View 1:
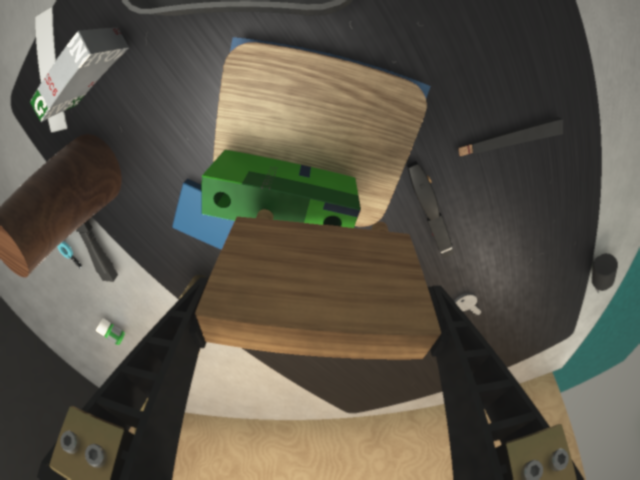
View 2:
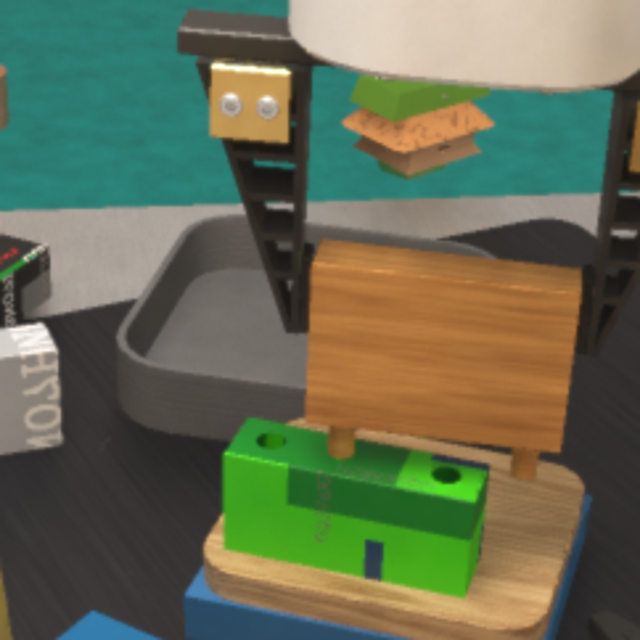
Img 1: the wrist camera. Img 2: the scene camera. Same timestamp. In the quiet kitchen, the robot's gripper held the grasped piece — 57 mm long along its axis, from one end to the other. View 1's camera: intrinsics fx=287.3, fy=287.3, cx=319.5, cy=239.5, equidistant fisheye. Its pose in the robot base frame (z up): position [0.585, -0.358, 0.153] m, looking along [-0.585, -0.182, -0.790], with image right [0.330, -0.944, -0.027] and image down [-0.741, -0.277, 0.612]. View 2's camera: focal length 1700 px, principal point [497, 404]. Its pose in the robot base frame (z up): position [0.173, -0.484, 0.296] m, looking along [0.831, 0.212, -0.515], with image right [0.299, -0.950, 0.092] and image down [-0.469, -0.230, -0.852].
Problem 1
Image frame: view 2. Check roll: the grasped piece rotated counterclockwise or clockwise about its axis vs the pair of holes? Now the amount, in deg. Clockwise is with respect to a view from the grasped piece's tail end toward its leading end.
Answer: counterclockwise, 8°
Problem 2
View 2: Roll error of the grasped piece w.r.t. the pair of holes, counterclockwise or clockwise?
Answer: counterclockwise
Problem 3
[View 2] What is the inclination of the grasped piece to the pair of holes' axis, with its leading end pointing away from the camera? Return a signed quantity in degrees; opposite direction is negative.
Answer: 0
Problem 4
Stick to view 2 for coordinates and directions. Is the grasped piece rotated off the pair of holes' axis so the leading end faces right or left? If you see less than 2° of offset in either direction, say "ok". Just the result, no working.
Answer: ok
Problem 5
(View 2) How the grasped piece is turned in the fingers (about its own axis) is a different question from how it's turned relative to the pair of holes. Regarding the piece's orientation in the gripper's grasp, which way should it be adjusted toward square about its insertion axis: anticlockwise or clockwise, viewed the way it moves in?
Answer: Anticlockwise
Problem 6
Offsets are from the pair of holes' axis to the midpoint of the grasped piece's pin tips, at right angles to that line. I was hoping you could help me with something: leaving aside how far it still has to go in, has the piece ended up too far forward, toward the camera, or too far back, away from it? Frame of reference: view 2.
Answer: forward
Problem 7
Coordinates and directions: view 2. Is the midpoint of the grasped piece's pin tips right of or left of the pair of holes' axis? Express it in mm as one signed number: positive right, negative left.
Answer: 19.0
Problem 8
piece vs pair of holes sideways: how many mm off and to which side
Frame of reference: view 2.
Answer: 19.0 mm, right
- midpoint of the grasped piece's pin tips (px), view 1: [322, 221]
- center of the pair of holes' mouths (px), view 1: [276, 211]
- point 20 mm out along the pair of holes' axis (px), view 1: [268, 241]
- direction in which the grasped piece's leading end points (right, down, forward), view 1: [0.03, -0.61, 0.79]
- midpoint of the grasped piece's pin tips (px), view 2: [431, 463]
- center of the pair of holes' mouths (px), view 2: [358, 458]
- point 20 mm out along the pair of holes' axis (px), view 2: [362, 391]
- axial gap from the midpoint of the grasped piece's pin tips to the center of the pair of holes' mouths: 1.8 mm
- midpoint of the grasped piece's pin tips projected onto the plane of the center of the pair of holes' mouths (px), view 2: [431, 469]
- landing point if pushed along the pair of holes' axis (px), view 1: [323, 218]
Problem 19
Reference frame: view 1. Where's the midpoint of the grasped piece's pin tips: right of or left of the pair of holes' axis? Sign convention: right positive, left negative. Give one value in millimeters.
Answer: 19.2
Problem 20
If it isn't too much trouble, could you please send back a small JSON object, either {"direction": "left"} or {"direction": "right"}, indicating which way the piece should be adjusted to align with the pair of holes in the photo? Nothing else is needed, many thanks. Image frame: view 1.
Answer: {"direction": "left"}
